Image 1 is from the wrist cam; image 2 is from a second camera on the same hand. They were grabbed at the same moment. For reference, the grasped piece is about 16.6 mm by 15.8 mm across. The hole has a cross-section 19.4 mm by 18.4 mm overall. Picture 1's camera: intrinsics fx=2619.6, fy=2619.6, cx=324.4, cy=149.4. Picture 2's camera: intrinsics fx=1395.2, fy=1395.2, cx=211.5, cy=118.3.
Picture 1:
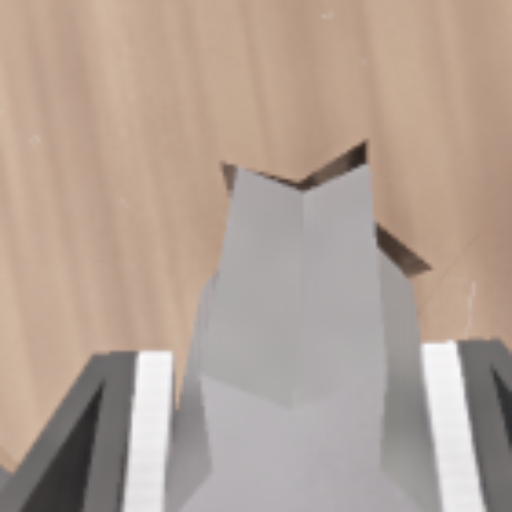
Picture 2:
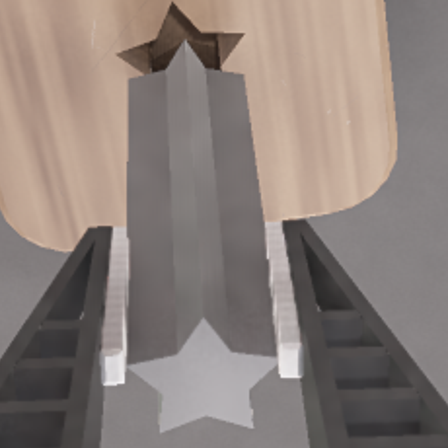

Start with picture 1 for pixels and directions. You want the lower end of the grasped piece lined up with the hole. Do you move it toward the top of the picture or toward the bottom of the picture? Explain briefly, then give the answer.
Tip at (306, 252), hole at (309, 249)
Gap along the axis ≈ 6.8 mm
Pushed straight in, it lands at (307, 234)
Its miss has a component of 14.9 px toward the top of the picture
Scale that way ≈ 12.12 px/mm
Offset = 14.9 / 12.12 = 1.2 mm
Final answer: Down
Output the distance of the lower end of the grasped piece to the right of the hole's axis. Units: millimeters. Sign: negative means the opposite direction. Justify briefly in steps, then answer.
Tip at (306, 252), hole at (309, 249)
Gap along the axis ≈ 6.8 mm
Pushed straight in, it lands at (307, 234)
Its miss has a component of 2.5 px to the left
Scale that way ≈ 12.39 px/mm
Offset = 2.5 / 12.39 = 0.2 mm
Final answer: -0.2
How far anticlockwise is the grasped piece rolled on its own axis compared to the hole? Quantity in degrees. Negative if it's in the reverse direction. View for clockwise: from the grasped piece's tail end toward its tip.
-8
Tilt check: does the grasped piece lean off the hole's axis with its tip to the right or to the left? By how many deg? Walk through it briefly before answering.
Tip at (306, 252)
50 mm back along its center line: (299, 436)
If it were straight, that would be at (295, 434)
The difference has a component of 3.6 px to the right
At about 16.86 px/mm, that's 3.6 / 16.86 = 0.2 mm
Its tail end leans asin(0.2 / 50) = 0° that way
Final answer: 0 degrees
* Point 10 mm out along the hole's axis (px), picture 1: (308, 277)
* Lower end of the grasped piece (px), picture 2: (186, 92)
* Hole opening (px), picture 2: (183, 62)
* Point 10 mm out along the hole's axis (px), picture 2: (185, 96)
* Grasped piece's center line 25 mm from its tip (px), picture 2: (192, 190)
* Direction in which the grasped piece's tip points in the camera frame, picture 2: [-0.05, -0.51, 0.86]
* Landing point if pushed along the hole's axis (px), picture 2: (184, 69)
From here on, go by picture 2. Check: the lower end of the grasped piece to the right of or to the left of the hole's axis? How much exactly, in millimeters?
0.1 mm right
